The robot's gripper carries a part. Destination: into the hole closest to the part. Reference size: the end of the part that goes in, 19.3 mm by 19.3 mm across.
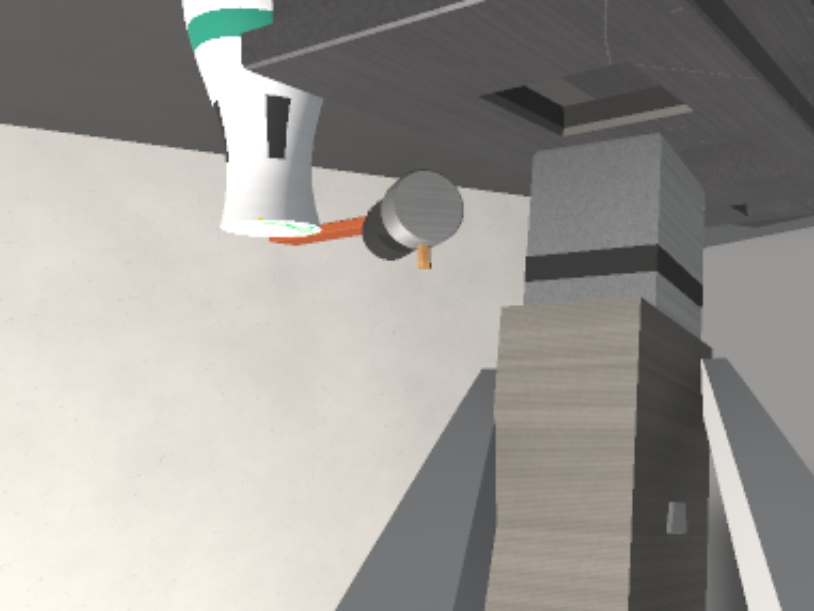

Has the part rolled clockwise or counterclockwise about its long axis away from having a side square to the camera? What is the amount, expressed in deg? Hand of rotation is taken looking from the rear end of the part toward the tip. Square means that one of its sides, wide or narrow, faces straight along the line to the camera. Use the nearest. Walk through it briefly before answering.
Across its tip, its midline runs from (567, 176) to (681, 161)
Square to the camera, that would run from (560, 166) to (684, 172)
So it's rolled about 24° counterclockwise
Answer: 24° counterclockwise

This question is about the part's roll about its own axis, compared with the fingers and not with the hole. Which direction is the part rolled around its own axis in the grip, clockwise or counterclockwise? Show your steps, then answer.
Across its tip, its midline runs from (567, 176) to (681, 161)
Square in the fingers, that would run from (560, 166) to (684, 172)
So it's rolled about 24° counterclockwise
Answer: Counterclockwise

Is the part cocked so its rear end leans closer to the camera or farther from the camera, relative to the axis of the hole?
Closer

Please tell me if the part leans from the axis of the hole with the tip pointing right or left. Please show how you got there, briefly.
Tip at (622, 169)
50 mm back along its center line: (607, 513)
If it were straight, that would be at (638, 508)
The difference has a component of 31.1 px left
At about 7.07 px/mm, that's 31.1 / 7.07 = 4.4 mm
Its rear end leans asin(4.4 / 50) = 5° that way, so its tip points right
Answer: Right

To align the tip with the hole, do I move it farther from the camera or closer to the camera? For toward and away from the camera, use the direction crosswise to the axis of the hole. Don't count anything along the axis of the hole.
Farther

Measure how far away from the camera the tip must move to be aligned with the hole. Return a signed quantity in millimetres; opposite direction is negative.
2.4

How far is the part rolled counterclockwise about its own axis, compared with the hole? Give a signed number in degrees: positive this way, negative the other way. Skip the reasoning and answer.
-3

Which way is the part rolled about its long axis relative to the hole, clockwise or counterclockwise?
Clockwise

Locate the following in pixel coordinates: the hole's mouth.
(590, 104)

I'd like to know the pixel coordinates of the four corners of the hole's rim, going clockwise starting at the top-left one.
(487, 96), (624, 65), (685, 110), (564, 134)

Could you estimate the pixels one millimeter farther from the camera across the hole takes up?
2.2

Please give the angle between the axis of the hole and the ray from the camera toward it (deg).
72

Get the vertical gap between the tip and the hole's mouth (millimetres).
10.6

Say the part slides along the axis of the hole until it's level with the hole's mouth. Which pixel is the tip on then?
(619, 97)
